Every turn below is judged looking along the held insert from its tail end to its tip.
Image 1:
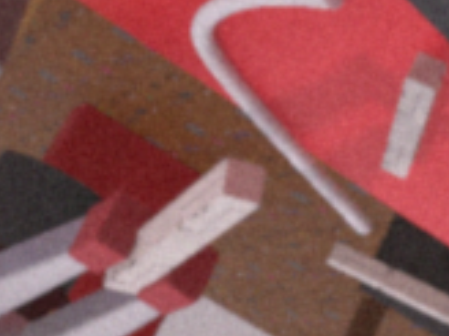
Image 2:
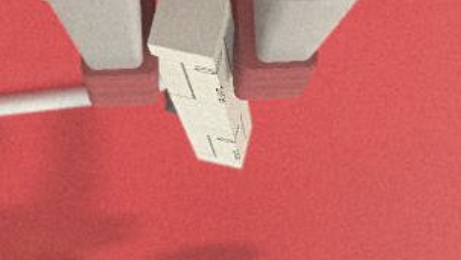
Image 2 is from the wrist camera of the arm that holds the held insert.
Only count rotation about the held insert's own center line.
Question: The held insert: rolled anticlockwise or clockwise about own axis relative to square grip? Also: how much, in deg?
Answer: clockwise, 17 deg
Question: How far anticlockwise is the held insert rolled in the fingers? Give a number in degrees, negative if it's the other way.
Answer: -17
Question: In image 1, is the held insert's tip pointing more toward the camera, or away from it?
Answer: toward
